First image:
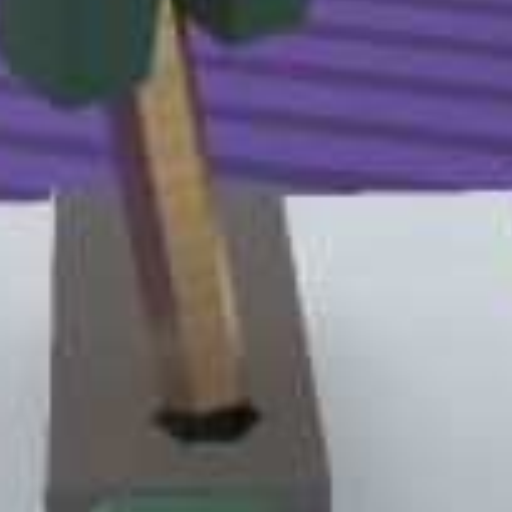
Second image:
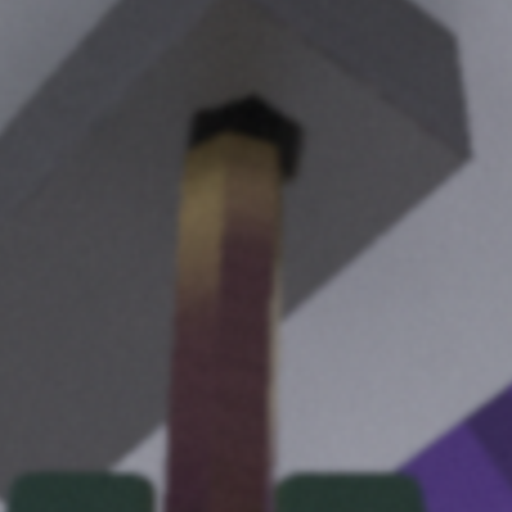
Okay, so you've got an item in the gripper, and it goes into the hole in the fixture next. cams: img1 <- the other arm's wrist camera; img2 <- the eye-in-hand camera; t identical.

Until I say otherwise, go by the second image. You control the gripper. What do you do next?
Swing the item's rear end 12° nearer to the camera, pivoting on its tip. Roll it 18° clockwise, as seen from its rear end. Move the item 0.9 mm to the right and 1.2 mm nearer to the camera. Then guide it straight in.
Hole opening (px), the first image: x=207, y=415
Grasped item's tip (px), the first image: x=206, y=400
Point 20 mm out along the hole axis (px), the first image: x=202, y=256
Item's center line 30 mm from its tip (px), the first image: x=159, y=141
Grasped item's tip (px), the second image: x=234, y=163
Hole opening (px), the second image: x=245, y=147
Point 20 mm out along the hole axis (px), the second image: x=239, y=283
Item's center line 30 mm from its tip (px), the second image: x=223, y=428
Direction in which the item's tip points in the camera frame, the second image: [0.04, -0.88, 0.47]
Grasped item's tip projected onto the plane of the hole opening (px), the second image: x=234, y=156
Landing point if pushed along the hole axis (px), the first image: x=206, y=408
